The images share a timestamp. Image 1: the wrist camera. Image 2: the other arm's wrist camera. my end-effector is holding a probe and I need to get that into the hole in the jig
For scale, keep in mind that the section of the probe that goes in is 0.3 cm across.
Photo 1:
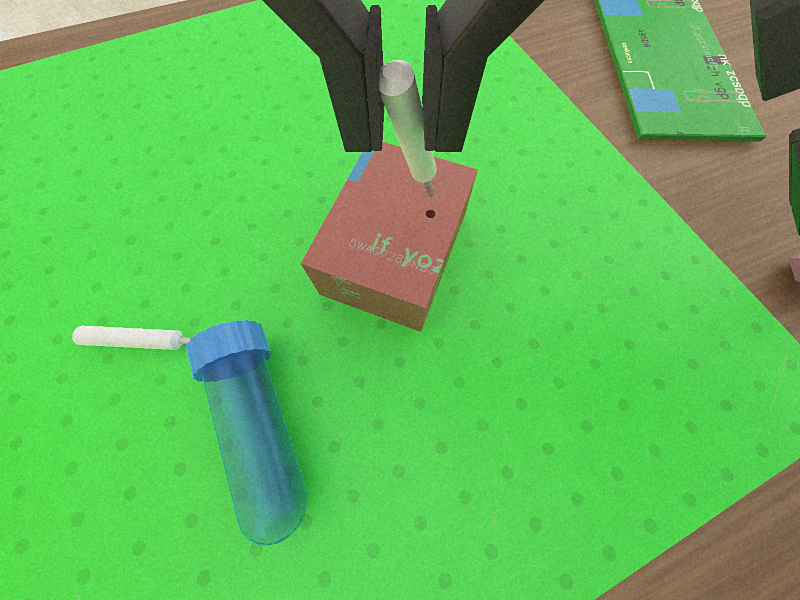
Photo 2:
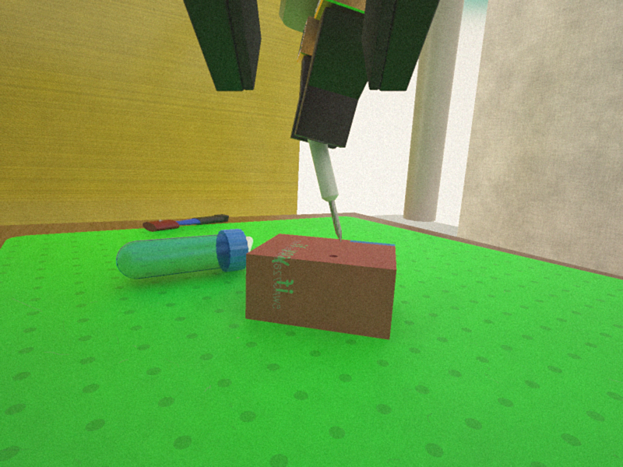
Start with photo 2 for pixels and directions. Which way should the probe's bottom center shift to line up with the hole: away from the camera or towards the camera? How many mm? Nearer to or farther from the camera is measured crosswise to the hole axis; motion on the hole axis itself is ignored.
Towards, 0.5 mm

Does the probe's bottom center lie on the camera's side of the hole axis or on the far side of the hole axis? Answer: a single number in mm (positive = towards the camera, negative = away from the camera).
-0.5

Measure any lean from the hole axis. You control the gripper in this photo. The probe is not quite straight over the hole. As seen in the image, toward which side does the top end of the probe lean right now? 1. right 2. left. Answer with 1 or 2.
2

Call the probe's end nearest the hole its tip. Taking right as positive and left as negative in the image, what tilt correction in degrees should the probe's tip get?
-17°

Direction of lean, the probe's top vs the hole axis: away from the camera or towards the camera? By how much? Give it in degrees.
Away, 8°
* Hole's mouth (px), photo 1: (430, 213)
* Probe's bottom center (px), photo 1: (432, 196)
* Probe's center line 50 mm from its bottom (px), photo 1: (405, 111)
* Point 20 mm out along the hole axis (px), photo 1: (434, 178)
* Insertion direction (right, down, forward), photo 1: [0.00, 0.38, 0.93]
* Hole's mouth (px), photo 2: (333, 256)
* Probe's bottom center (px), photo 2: (341, 242)
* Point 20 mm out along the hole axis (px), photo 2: (336, 211)
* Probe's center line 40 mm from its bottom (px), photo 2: (320, 154)
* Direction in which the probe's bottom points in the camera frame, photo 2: [0.23, 0.97, 0.03]
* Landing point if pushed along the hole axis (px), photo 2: (340, 256)
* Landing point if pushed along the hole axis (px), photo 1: (430, 207)
